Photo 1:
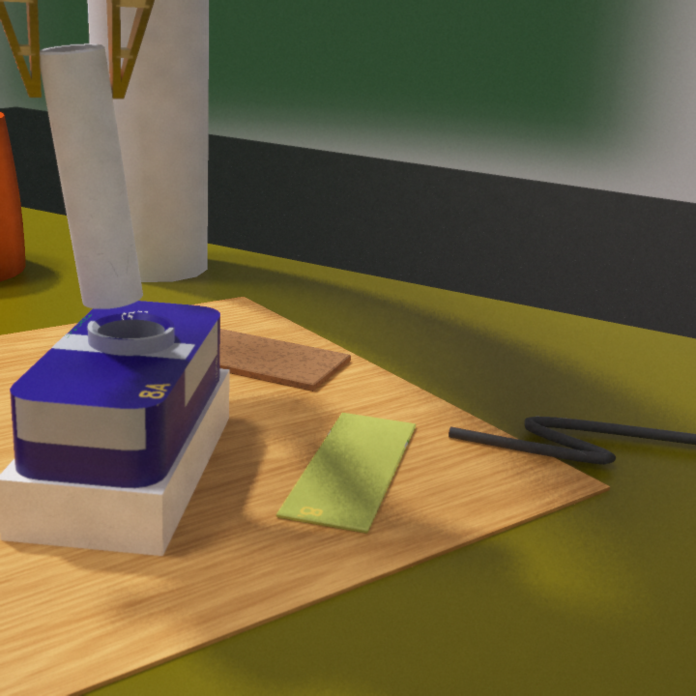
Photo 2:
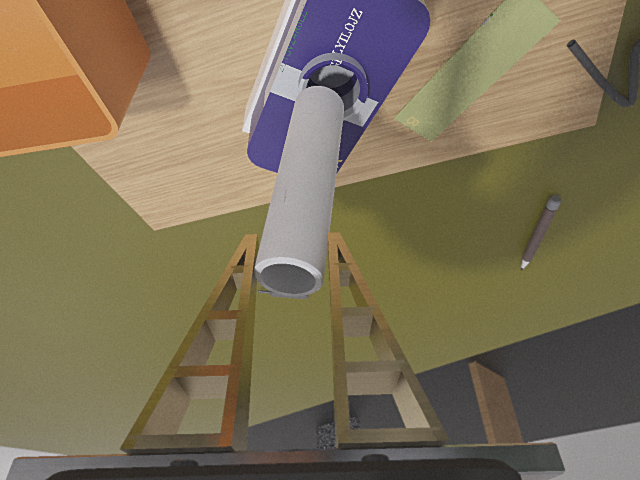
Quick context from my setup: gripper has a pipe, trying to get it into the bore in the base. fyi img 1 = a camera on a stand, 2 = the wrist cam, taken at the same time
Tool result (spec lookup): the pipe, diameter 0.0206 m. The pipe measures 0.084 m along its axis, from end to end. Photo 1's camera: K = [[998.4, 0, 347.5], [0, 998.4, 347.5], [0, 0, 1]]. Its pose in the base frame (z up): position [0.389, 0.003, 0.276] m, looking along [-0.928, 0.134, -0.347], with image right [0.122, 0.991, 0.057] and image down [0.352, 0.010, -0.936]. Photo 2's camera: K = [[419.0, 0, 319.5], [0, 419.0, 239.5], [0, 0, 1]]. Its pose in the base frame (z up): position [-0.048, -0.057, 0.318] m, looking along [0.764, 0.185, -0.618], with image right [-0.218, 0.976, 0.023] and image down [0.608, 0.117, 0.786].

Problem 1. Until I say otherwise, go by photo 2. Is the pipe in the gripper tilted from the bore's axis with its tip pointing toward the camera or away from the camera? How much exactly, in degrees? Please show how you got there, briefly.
If it were straight, the pipe would be seen about 34° from end-on
It's seen about 35° from end-on
Its tail end leans 35 - 34 = 1° away from the camera, so its tip points toward the camera
Final answer: Toward, 1°
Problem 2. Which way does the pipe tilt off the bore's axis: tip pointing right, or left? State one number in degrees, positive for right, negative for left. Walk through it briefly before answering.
Tip at (319, 108)
50 mm back along its center line: (303, 195)
If it were straight, that would be at (322, 195)
The difference has a component of 19.3 px left
At about 2.93 px/mm, that's 19.3 / 2.93 = 6.6 mm
Its tail end leans asin(6.6 / 50) = 8° that way, so its tip points right
Final answer: +8
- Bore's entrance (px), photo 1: (131, 325)
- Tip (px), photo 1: (112, 298)
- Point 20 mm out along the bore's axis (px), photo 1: (130, 270)
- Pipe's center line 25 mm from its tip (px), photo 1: (101, 228)
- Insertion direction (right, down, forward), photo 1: [-0.06, 0.94, 0.35]
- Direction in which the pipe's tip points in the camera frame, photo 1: [0.06, 0.92, 0.40]
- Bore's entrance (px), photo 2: (333, 93)
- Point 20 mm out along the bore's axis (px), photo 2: (335, 121)
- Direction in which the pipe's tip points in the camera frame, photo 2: [0.11, -0.79, 0.61]
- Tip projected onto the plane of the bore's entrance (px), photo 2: (318, 93)
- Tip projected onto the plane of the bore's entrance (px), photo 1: (113, 326)
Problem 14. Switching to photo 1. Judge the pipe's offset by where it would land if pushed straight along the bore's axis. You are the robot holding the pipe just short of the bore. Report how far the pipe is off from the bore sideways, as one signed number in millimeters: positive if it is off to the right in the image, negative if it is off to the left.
-6.1 mm
